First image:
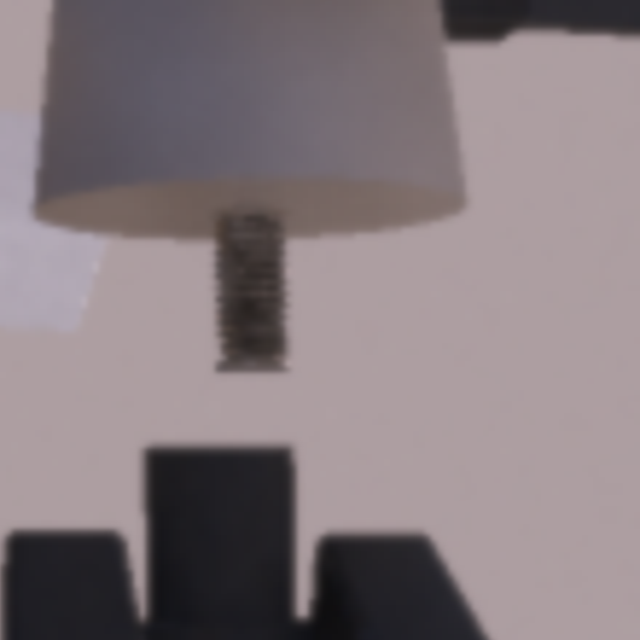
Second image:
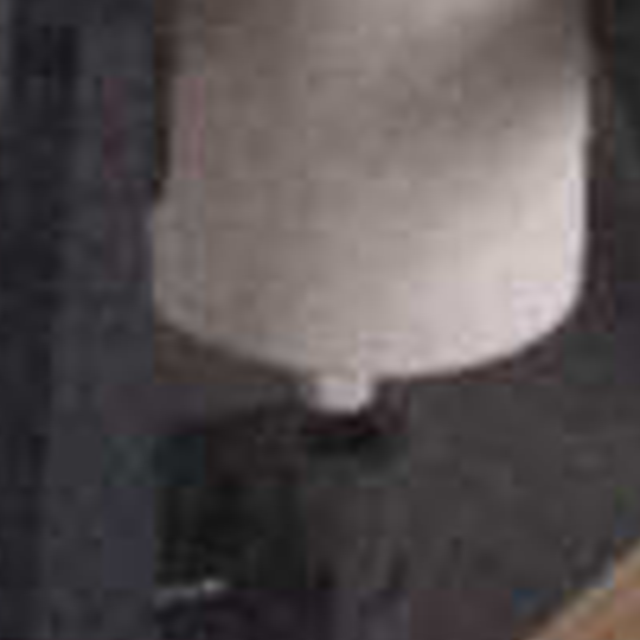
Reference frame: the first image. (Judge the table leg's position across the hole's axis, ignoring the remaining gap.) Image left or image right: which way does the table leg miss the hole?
Image right

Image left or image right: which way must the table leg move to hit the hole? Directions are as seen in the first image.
Image left

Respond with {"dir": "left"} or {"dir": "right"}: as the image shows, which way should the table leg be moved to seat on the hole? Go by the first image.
{"dir": "left"}
